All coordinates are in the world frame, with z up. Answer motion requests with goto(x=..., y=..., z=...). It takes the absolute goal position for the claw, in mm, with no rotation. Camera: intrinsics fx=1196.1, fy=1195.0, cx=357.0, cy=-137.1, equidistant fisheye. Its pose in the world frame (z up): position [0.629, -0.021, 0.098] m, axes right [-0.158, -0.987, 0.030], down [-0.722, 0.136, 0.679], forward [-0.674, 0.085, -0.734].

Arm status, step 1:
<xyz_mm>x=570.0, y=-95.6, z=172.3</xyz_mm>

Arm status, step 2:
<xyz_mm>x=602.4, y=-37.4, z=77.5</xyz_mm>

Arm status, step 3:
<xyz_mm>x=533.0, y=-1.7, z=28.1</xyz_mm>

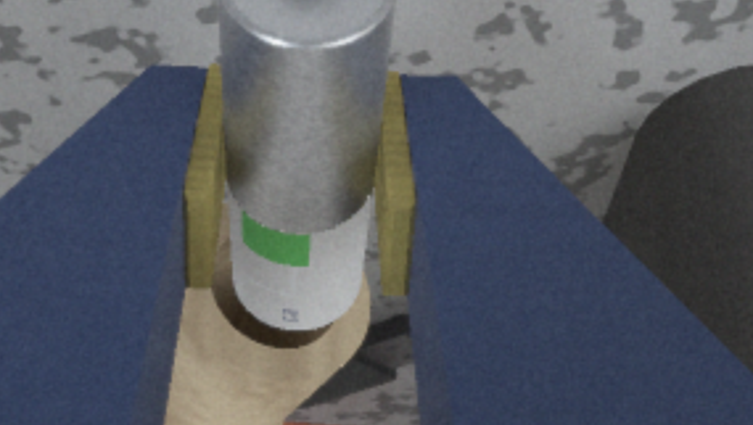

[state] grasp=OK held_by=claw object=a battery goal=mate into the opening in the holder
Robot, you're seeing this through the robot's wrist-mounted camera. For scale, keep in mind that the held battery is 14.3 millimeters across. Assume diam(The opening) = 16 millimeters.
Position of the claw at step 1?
x=570.0, y=-95.6, z=172.3

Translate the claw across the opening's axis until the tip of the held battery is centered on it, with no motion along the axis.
goto(x=532.9, y=-1.8, z=26.1)
